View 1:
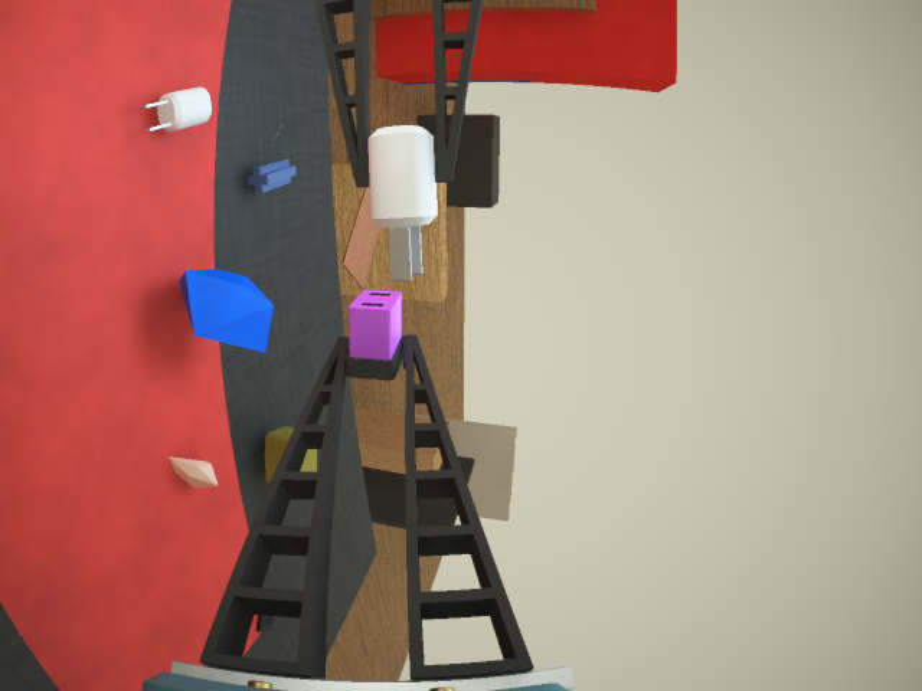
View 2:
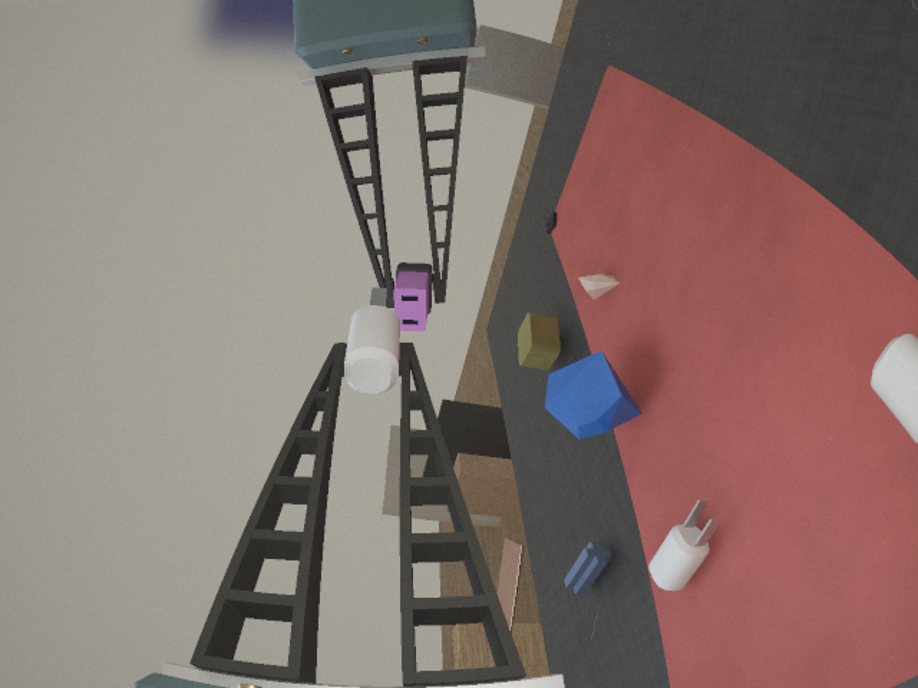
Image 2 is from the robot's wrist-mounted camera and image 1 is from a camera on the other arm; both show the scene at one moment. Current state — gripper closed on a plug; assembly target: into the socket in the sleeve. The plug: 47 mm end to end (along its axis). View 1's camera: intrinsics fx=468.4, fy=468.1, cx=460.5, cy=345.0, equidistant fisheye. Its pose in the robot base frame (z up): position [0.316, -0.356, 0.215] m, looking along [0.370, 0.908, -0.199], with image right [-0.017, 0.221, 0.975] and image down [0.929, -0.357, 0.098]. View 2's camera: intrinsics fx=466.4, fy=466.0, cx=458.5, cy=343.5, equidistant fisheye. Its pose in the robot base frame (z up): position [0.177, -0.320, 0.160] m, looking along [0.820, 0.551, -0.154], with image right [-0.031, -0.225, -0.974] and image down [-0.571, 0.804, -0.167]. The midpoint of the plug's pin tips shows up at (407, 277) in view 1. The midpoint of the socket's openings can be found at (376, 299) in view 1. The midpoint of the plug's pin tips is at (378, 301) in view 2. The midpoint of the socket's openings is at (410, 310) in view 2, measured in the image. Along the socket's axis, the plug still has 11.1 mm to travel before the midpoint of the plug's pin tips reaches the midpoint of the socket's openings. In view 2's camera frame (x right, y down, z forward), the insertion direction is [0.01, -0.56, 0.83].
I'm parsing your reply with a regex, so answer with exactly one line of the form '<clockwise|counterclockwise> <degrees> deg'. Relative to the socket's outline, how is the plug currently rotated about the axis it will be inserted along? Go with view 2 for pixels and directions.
clockwise 7 deg
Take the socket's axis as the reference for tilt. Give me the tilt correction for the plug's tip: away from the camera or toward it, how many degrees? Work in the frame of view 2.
Away from the camera, 3°
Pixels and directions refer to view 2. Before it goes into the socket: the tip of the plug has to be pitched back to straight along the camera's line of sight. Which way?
Away from the lens
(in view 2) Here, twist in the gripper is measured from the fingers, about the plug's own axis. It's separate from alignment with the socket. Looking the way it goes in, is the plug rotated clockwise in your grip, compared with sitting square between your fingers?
Yes
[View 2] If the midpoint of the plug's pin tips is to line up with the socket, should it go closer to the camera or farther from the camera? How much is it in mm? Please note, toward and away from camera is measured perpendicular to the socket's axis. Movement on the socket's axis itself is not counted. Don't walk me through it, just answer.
Farther, 7.3 mm
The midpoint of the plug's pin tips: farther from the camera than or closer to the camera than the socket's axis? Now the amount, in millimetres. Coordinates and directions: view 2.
Closer, 7.3 mm
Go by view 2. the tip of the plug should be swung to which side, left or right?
right
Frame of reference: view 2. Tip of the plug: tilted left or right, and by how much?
Left by 6°
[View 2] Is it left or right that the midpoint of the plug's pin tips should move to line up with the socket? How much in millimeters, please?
Right, 14.7 mm
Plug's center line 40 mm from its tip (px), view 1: (402, 151)
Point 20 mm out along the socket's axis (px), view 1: (376, 243)
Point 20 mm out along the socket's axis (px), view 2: (405, 334)
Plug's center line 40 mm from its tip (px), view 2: (371, 363)
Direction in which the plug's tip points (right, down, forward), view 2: [-0.08, -0.63, 0.77]
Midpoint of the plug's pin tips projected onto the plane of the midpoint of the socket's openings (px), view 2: (382, 289)
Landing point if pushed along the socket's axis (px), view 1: (407, 310)
